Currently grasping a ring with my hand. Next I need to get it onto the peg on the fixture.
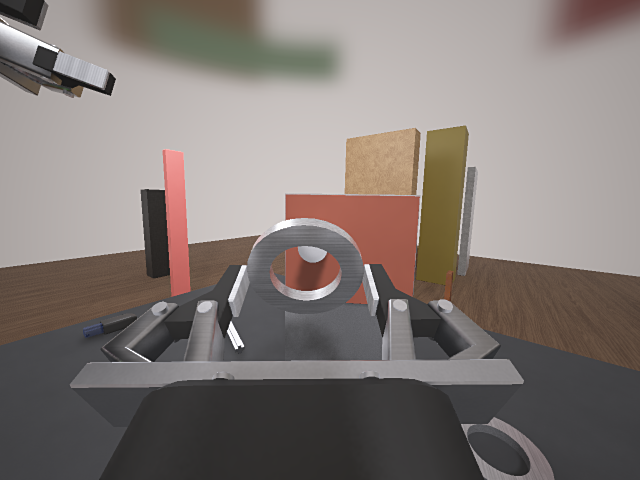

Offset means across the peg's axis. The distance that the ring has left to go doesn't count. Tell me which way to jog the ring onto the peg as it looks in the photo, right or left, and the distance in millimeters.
Left, 4.8 millimeters
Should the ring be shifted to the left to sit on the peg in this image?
Yes
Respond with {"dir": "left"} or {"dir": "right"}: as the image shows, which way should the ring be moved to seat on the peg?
{"dir": "left"}
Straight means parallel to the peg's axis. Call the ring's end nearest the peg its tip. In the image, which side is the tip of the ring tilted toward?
Left
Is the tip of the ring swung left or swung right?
It's swung left.
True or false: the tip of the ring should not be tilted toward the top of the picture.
True
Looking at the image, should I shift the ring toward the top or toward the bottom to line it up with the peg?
Shift it toward the bottom of the image.
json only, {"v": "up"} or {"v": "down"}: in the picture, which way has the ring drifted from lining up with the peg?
{"v": "up"}
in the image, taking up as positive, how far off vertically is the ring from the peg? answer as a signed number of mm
+1.9 mm
